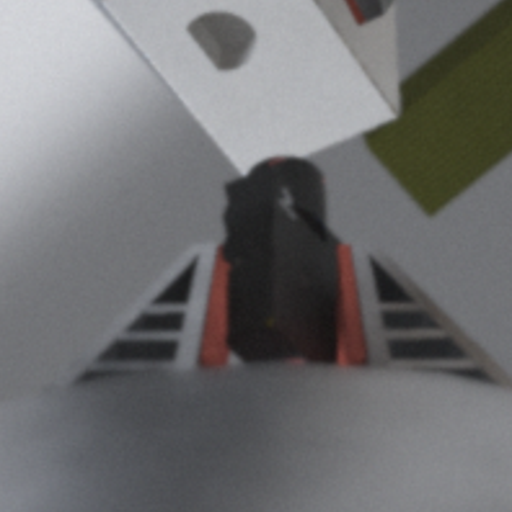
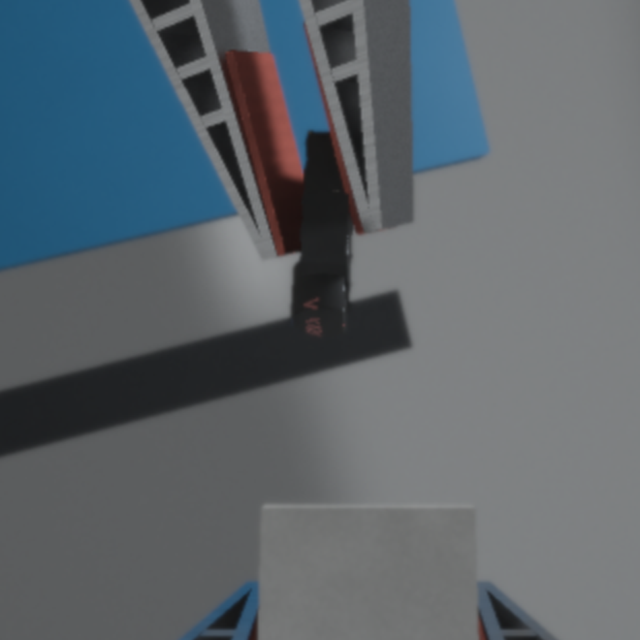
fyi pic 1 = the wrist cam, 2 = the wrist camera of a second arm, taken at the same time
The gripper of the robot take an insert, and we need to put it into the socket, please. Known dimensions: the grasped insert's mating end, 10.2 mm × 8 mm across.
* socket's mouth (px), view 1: (220, 41)
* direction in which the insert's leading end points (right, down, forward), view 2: [-0.03, 0.94, -0.33]
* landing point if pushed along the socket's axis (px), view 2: (322, 522)
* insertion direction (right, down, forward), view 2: [0.00, 0.98, -0.22]
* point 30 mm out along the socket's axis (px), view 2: (384, 307)
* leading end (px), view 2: (324, 322)
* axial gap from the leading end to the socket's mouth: 29.4 mm
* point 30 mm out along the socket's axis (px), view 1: (202, 184)
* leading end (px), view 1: (284, 181)
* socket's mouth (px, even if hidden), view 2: (385, 517)

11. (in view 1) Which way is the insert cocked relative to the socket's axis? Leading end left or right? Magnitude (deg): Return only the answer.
left, 2 degrees

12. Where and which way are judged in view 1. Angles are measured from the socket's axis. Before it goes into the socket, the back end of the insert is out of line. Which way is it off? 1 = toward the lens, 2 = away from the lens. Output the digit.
2

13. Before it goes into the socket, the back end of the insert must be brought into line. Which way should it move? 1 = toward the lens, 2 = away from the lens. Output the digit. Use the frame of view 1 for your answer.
1

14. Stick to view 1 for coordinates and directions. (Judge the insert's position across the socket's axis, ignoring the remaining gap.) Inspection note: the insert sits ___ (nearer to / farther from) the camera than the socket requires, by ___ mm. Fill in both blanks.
Nearer to, 1.1 mm

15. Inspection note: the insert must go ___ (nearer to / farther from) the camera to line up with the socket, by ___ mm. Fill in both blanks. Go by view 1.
Farther from, 1.1 mm
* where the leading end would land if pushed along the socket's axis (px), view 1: (291, 41)
